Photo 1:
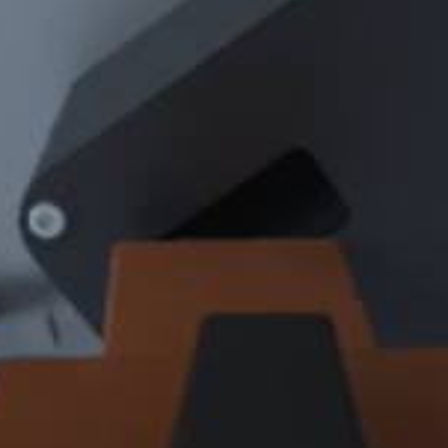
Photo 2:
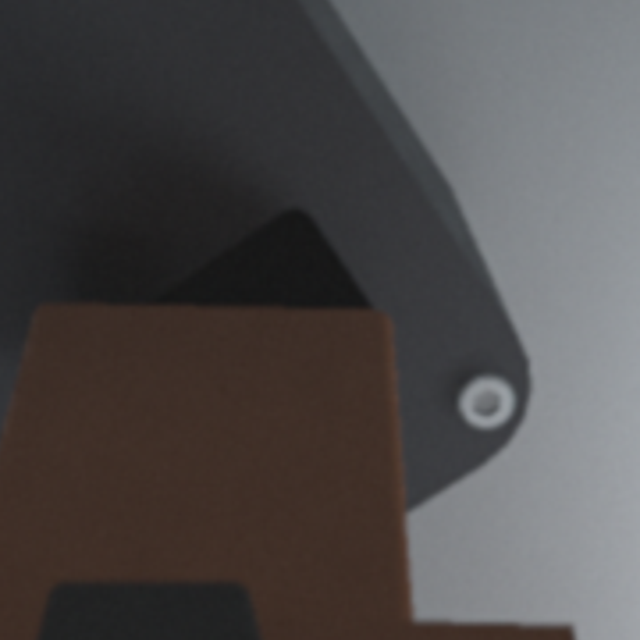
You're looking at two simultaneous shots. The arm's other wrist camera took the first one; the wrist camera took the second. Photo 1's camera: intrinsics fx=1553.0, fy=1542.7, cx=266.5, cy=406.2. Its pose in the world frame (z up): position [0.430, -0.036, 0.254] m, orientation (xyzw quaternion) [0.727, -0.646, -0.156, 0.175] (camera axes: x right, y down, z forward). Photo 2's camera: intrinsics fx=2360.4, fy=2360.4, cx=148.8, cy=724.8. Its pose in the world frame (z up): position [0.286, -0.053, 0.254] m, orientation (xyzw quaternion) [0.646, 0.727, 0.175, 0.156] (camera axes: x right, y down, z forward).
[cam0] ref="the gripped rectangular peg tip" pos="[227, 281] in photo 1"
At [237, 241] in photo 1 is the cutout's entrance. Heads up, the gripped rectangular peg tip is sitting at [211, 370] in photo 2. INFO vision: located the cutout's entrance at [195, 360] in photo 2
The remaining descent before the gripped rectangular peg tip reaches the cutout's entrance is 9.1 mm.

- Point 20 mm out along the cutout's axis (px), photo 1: [234, 298]
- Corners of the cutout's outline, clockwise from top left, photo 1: [118, 265], [302, 141], [357, 218], [175, 336]
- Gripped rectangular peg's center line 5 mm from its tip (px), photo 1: [228, 293]
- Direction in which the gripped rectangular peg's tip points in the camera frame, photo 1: [-0.06, -0.39, 0.92]
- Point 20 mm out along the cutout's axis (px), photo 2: [200, 438]
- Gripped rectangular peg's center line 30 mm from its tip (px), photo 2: [197, 527]
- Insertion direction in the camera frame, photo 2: [0.00, -0.46, 0.89]
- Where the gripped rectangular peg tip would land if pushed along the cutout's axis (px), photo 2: [209, 337]
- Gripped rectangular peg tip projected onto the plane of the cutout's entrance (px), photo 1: [228, 256]
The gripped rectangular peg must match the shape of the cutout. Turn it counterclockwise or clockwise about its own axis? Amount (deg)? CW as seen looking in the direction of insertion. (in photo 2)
Counterclockwise, 35°
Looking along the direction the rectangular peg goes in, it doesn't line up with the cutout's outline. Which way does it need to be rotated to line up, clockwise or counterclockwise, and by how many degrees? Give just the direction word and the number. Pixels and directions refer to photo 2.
counterclockwise 35
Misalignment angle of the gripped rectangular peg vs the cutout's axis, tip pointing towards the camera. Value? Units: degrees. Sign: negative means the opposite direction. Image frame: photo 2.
4
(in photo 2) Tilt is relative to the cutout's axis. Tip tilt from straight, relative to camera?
4° toward the camera.
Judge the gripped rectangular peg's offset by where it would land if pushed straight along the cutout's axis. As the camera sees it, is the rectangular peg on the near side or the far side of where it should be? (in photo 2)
the near side
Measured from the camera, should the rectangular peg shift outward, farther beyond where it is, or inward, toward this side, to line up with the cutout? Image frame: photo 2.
Outward
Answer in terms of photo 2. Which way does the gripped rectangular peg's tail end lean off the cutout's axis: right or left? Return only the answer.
Left
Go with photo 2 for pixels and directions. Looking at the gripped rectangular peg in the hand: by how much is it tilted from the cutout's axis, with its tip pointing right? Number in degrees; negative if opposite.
4
